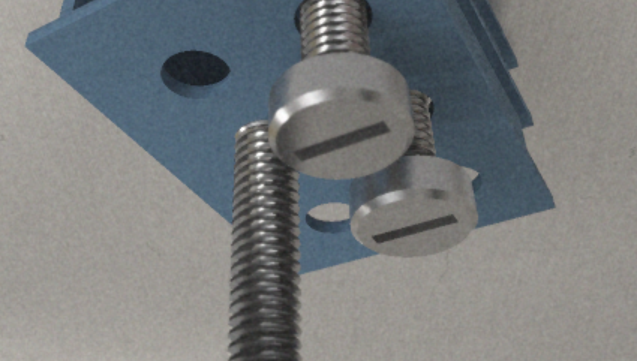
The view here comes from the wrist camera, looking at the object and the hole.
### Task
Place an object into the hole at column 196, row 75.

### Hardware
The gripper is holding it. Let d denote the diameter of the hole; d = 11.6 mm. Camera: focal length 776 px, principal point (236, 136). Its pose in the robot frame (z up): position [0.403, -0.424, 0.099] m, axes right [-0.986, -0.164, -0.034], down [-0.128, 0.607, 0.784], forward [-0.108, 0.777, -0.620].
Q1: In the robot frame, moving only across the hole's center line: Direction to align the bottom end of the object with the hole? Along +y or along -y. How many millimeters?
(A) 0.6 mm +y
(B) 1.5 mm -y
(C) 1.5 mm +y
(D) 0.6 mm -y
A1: C

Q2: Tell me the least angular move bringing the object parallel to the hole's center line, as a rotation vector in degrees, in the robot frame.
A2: [5, 1, 0]

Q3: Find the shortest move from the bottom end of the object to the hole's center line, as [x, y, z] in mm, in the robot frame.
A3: [11.5, 1.5, 0.0]

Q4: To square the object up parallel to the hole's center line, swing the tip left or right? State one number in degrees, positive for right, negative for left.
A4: 0

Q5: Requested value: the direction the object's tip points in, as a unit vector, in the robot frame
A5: [0.02, -0.09, -1.00]

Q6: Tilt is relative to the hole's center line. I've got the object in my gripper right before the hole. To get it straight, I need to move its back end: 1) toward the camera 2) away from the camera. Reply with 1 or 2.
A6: 1

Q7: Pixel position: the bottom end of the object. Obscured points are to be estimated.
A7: (266, 135)

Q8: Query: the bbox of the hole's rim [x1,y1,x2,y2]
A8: [160, 50, 231, 98]

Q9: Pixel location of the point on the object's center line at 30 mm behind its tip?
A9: (264, 325)

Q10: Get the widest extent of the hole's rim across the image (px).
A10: 71 px

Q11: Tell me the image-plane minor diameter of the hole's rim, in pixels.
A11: 48 px

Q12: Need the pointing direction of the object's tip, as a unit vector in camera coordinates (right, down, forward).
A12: [0.03, -0.84, 0.54]

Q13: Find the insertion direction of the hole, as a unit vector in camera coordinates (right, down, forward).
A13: [0.03, -0.78, 0.62]

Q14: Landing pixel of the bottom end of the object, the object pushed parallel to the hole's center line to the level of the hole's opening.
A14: (267, 79)
